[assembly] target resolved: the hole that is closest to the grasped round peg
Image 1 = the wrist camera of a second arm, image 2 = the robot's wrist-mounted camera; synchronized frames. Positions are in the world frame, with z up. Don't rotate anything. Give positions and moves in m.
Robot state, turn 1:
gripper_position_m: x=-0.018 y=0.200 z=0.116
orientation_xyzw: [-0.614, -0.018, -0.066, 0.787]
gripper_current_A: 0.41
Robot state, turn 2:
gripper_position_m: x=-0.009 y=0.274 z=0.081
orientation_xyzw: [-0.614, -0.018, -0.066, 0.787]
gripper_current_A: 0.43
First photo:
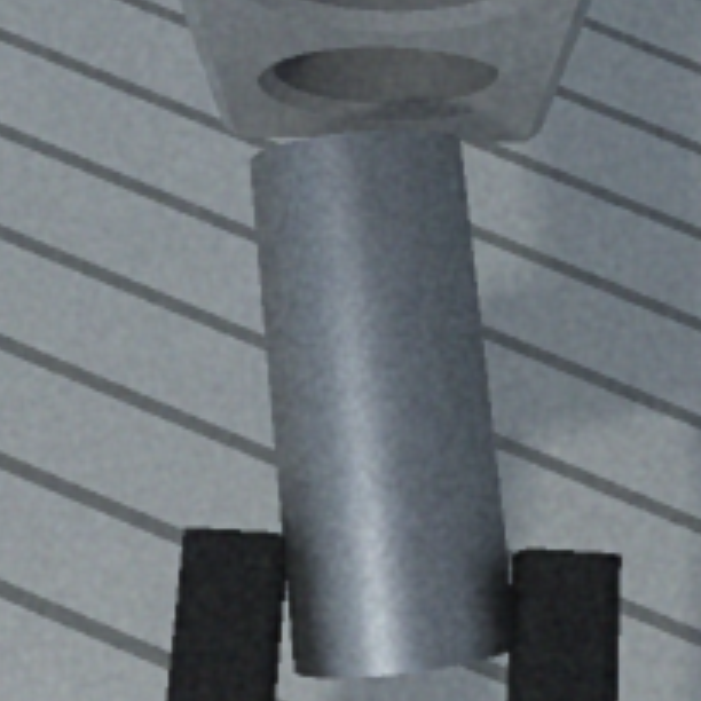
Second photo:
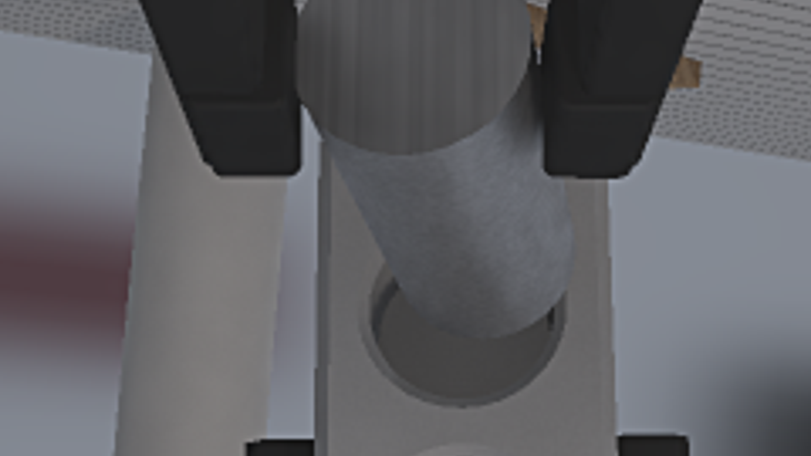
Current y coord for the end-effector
0.274
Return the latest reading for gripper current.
0.43 A
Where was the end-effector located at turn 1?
x=-0.018 y=0.200 z=0.116
